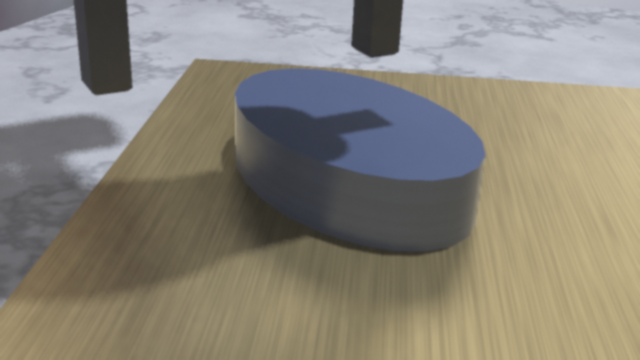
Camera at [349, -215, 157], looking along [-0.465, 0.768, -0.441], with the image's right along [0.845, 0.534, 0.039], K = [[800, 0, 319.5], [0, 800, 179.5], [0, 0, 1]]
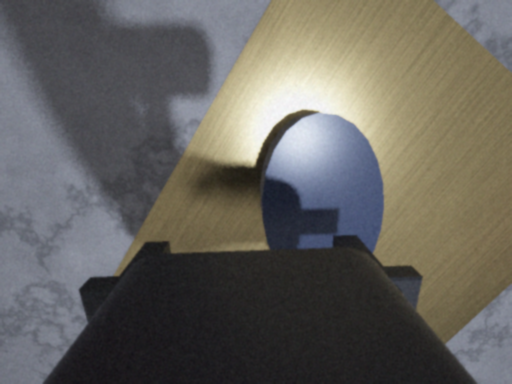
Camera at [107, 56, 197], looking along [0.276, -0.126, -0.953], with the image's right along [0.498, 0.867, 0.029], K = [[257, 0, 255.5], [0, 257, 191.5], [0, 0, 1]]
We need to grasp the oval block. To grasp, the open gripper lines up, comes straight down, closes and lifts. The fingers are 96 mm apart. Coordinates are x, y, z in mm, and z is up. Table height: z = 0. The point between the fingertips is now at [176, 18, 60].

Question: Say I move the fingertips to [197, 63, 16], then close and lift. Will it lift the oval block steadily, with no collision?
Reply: Yes

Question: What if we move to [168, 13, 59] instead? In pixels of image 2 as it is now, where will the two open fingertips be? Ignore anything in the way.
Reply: [157, 243] and [317, 237]

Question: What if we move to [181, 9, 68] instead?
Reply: [161, 272] and [326, 266]

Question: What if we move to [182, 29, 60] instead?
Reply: [193, 249] and [352, 244]

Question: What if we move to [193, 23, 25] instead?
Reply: [204, 241] and [332, 237]
